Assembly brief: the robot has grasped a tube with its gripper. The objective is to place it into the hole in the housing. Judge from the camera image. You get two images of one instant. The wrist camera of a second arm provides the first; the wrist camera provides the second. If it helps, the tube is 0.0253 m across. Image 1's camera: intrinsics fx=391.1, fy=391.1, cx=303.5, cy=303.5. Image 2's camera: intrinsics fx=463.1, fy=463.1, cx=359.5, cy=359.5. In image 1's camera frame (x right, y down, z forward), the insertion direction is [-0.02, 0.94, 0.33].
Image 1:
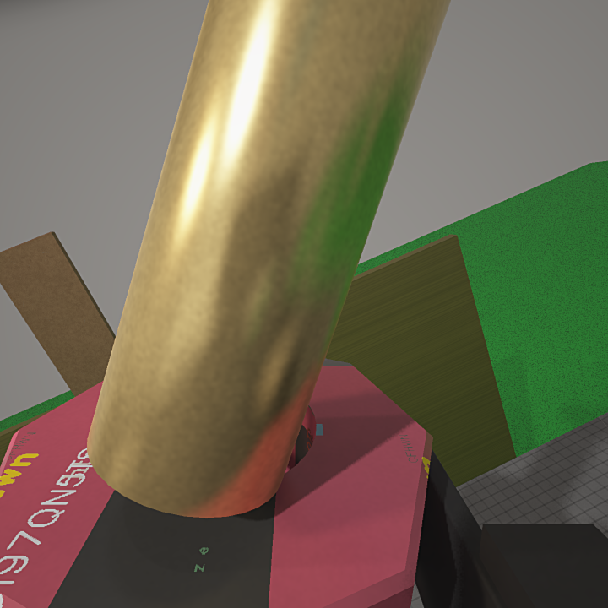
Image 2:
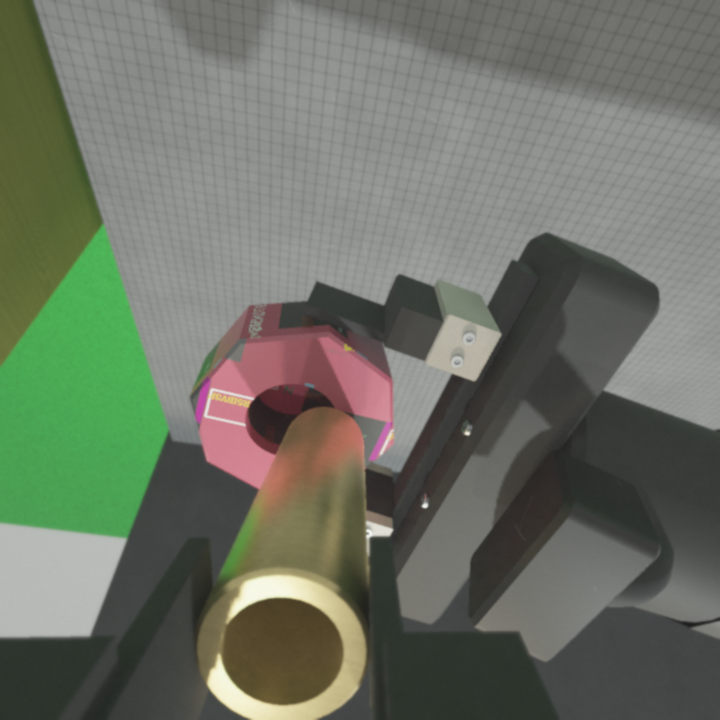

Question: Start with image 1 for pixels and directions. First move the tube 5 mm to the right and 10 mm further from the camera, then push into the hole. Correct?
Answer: Not yet. Tilt the tube's rear end 20° to the left and 7° nearer to the camera, pivoting on its tip. Then make that move, and guide it straight in.

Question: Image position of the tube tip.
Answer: [192, 448]

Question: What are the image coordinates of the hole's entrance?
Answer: [227, 424]

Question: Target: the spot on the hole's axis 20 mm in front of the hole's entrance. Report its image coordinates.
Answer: [220, 310]

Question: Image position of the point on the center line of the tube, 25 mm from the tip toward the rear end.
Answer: [248, 269]

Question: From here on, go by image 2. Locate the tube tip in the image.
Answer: [324, 445]

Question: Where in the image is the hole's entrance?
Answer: [291, 422]

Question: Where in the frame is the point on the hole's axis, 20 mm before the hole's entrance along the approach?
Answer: [289, 466]

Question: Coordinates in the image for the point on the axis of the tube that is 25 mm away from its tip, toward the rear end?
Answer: [317, 478]

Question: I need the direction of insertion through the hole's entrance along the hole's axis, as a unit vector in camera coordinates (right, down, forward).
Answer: [-0.09, -0.50, 0.86]

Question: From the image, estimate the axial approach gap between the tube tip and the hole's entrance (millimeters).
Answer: 5

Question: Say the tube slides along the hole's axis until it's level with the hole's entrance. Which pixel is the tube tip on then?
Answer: [323, 435]

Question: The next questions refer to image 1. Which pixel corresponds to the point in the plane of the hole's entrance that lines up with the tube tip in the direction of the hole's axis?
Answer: [195, 476]
